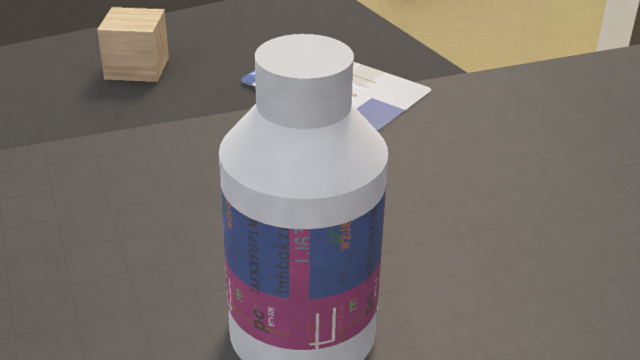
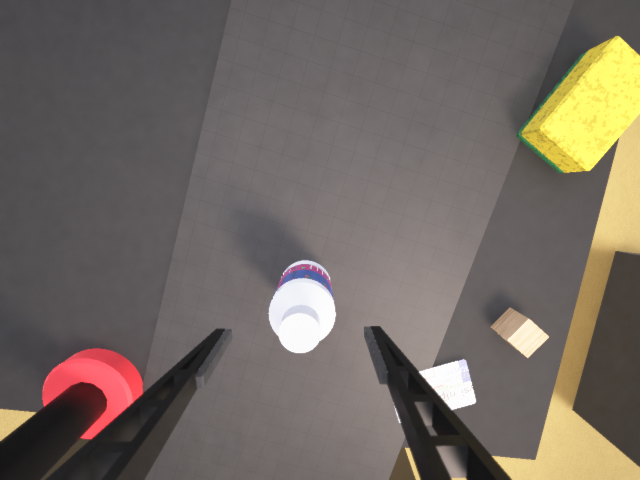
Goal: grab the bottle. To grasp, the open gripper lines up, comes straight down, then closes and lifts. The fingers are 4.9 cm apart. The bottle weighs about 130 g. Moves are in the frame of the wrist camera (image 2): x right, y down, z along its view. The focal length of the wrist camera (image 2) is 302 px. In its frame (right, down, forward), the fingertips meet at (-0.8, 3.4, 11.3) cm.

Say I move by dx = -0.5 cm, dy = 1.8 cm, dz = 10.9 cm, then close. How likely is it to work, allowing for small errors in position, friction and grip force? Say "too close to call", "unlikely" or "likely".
too close to call
